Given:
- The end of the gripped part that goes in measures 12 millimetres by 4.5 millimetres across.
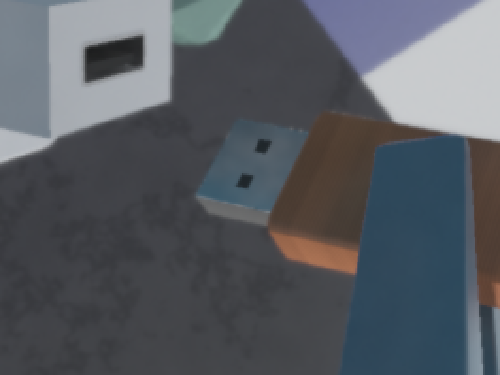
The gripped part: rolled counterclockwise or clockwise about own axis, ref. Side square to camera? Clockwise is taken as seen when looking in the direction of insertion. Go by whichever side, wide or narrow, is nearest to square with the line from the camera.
clockwise

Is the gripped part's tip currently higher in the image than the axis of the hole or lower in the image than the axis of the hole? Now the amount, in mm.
lower, 11.5 mm

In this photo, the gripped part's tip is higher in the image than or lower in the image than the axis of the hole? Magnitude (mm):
lower, 11.5 mm

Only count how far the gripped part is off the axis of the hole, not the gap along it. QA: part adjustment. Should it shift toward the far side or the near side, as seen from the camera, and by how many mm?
Far side, 1.2 mm

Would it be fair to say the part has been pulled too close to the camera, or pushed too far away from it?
pulled

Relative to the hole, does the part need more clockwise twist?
Yes.
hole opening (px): (115, 57)
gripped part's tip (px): (221, 165)
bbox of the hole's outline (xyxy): [83, 33, 144, 83]
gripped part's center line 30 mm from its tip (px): (436, 209)
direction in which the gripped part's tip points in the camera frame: [-0.93, -0.14, 0.34]
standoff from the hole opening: 20.8 mm
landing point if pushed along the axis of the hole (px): (91, 138)
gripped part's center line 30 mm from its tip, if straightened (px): (436, 208)
